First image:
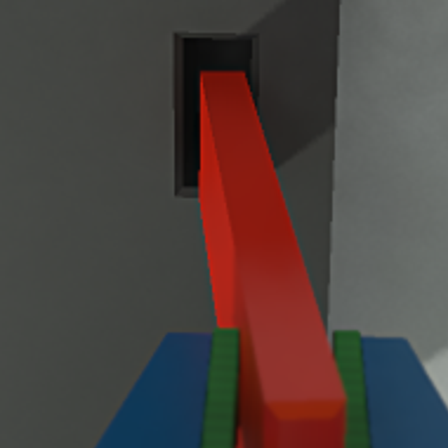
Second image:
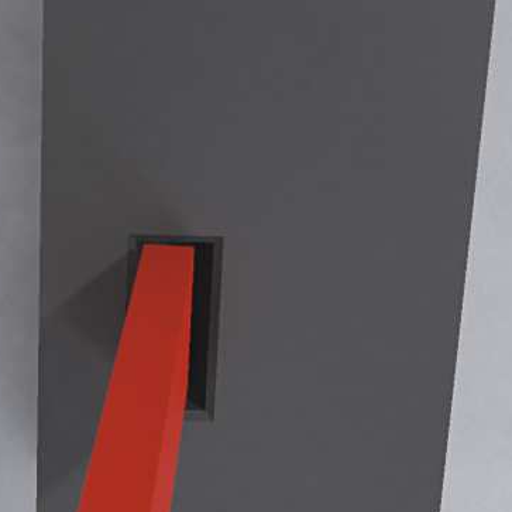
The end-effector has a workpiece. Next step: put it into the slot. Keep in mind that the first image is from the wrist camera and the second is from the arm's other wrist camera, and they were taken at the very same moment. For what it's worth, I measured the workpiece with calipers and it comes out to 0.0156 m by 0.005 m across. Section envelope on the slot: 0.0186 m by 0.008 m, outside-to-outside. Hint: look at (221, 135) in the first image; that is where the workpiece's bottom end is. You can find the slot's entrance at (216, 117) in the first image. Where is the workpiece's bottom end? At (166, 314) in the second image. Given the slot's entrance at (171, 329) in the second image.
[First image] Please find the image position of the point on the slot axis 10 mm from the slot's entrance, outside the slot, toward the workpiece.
(211, 148)
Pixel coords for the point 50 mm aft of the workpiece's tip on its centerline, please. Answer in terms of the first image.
(258, 310)
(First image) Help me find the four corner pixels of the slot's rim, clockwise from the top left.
(181, 39), (251, 41), (249, 191), (181, 190)
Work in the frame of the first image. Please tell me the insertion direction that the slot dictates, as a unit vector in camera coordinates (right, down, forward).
[-0.01, -0.34, 0.94]
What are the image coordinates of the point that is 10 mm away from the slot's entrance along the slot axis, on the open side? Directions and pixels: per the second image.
(176, 362)
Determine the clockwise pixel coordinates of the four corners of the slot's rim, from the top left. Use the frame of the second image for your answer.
(136, 242), (214, 244), (205, 413), (130, 412)
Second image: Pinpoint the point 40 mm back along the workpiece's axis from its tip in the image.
(131, 499)
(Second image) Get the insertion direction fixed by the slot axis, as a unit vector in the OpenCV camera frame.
[-0.01, -0.34, 0.94]
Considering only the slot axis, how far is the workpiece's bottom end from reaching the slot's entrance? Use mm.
1 mm
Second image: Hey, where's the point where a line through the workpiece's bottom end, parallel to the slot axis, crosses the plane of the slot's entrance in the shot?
(166, 312)
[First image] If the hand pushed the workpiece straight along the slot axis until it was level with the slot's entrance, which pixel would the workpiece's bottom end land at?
(221, 133)
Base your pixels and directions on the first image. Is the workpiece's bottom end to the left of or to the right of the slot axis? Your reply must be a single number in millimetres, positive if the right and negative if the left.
+1
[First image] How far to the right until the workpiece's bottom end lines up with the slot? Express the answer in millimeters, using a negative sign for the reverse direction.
-1
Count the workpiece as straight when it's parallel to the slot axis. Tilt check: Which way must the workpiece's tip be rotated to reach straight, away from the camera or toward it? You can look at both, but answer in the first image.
The tip must be rotated 4.6° toward the camera.
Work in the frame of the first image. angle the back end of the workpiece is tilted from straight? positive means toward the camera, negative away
+4.6°
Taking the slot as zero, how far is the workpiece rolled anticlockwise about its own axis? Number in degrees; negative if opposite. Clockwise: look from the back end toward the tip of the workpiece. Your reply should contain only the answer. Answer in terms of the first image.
0.0
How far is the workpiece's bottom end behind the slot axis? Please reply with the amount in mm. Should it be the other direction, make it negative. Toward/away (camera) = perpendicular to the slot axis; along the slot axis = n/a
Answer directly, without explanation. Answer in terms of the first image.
+2
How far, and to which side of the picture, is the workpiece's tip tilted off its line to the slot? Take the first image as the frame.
5.7° to the left
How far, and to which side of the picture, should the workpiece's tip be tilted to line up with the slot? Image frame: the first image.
5.7° to the right
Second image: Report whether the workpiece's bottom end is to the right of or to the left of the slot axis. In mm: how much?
0 mm
